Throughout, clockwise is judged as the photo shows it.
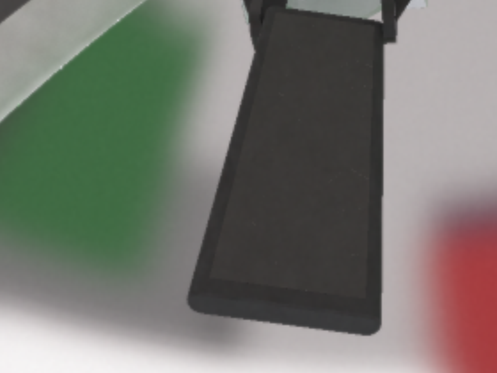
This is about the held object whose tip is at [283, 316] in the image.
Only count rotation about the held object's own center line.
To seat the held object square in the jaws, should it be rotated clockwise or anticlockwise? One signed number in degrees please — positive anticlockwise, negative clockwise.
15
